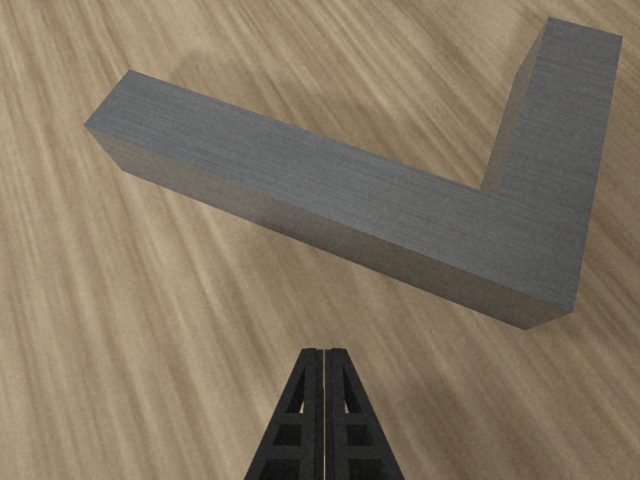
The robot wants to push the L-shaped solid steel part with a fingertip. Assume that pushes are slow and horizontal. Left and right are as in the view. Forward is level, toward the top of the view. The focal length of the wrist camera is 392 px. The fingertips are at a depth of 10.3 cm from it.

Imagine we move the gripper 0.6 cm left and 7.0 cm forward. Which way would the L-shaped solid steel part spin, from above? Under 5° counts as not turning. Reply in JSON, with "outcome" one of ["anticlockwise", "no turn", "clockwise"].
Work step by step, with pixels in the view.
The push goes from [324, 360] to [306, 142].
In the view, it goes mostly up.
The center of mass is at [400, 172]. Projected to the push's height, it's at [402, 168].
The push's line passes left of the center of mass.
Pushing up, left of the center of mass, turns it clockwise.
Answer: {"outcome": "clockwise"}
